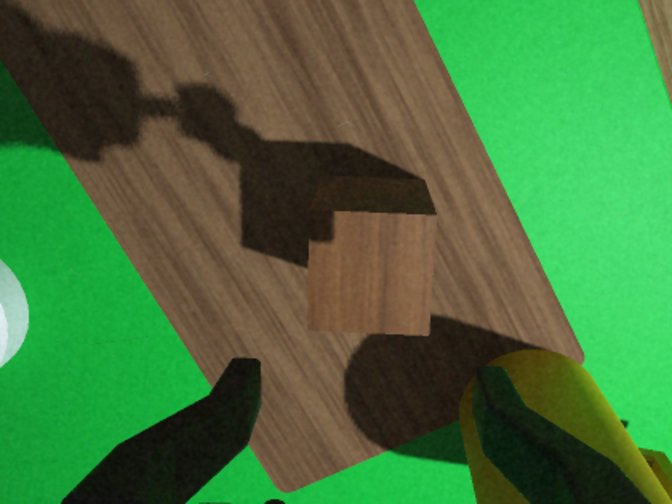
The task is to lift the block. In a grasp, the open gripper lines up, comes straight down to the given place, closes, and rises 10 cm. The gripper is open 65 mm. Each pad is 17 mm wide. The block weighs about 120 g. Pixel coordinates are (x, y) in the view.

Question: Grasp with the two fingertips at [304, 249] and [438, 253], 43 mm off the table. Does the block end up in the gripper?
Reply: Yes
